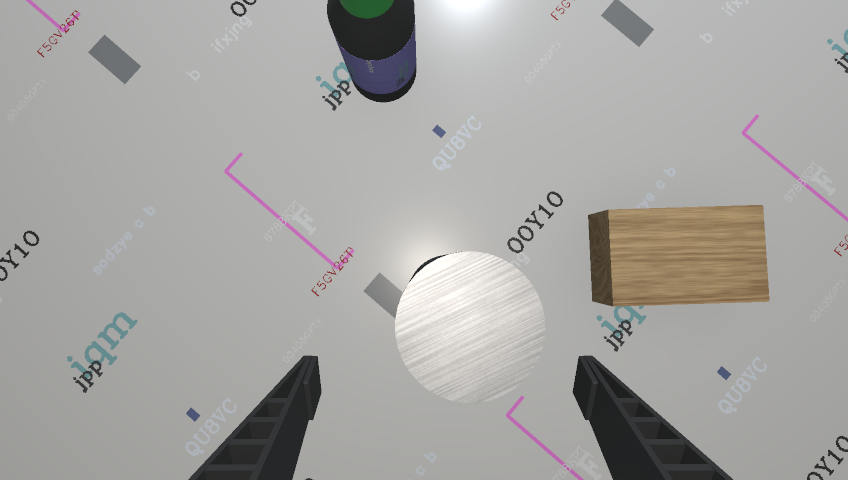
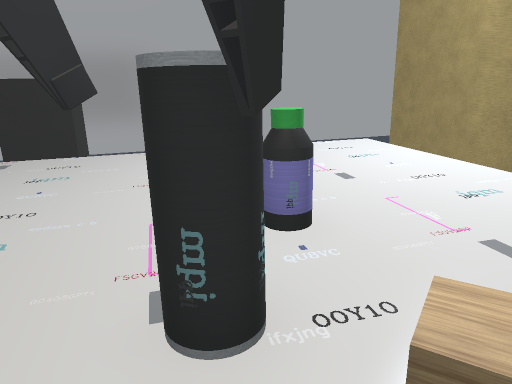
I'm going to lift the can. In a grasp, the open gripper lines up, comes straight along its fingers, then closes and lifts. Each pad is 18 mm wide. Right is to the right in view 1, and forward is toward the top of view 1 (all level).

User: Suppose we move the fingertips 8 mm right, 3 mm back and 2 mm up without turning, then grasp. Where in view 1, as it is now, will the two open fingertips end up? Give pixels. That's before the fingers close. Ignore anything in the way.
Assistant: (338, 382) and (596, 382)

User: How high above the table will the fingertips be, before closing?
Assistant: 118 mm

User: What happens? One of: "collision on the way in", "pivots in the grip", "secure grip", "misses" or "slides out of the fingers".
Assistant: slides out of the fingers

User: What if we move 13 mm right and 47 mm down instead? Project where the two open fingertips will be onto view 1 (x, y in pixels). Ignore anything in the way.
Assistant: (367, 349) and (567, 349)
